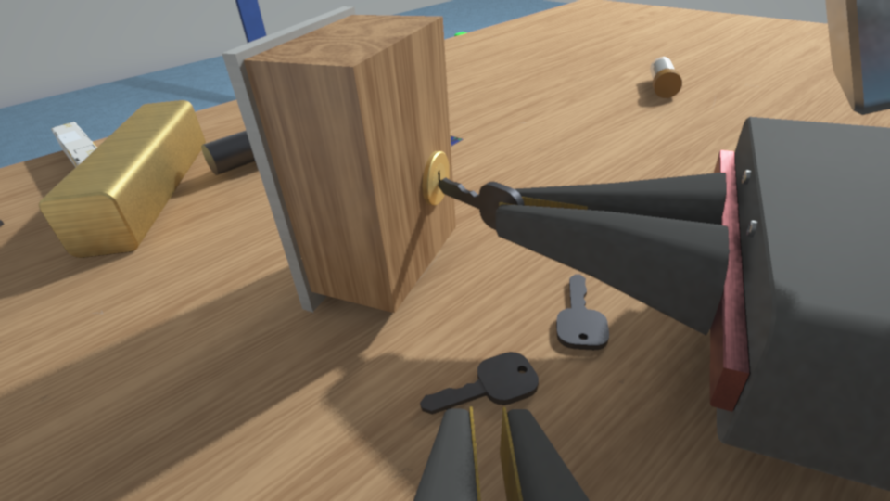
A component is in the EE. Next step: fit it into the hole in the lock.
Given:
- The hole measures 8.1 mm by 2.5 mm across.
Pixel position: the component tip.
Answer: (439, 183)
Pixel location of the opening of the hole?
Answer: (439, 178)
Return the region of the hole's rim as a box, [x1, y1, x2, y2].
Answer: [437, 169, 441, 188]
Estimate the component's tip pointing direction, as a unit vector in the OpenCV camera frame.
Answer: [-0.72, -0.37, 0.59]
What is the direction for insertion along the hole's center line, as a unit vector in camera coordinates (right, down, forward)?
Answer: [-0.92, -0.18, 0.35]
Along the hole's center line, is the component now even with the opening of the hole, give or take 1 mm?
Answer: yes
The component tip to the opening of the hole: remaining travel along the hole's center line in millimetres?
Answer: 0.6 mm
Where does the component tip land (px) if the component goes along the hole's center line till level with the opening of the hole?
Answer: (438, 183)
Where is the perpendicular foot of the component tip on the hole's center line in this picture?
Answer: (440, 179)
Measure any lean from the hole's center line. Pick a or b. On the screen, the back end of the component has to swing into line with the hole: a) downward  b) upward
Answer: b
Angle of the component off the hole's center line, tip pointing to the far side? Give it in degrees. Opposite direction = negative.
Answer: 18
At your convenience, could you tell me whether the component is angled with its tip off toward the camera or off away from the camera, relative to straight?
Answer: Away
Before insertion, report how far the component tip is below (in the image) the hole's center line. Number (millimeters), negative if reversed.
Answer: 2.0
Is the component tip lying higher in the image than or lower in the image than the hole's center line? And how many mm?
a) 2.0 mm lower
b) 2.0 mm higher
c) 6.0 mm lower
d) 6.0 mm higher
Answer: a
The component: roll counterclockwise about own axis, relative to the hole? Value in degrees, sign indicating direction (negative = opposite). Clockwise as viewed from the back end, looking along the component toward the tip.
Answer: 0
